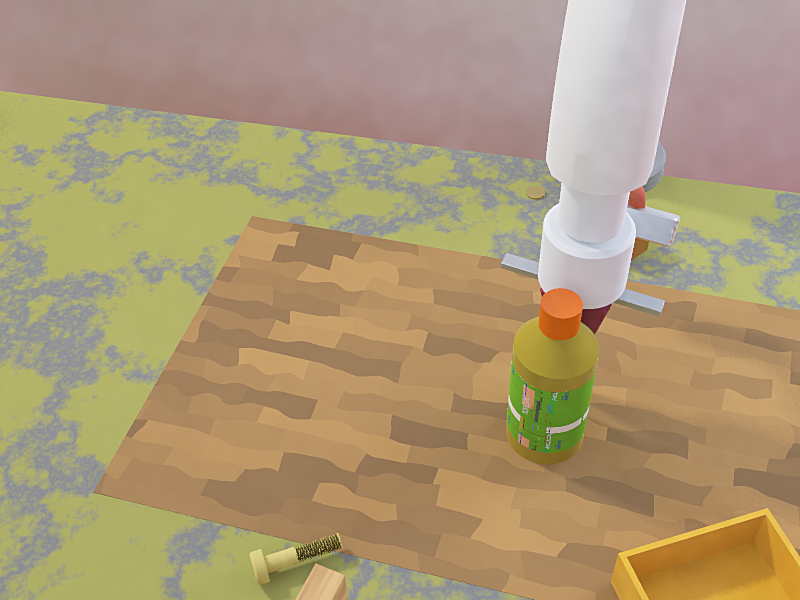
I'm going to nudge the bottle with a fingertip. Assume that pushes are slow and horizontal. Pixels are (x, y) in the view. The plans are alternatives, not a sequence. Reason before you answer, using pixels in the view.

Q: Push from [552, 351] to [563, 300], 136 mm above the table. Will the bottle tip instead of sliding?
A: Center of mass: [551, 383]
The push is 136 mm up, and the edge of the base is 30 mm past the center of mass.
Tipping takes table friction over about 0.2, and most tables have more.
Answer: Yes.

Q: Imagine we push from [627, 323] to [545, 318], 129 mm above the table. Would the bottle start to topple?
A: Center of mass: [551, 383]
The push is 129 mm up, and the edge of the base is 30 mm past the center of mass.
Tipping takes table friction over about 0.2, and most tables have more.
Answer: Yes
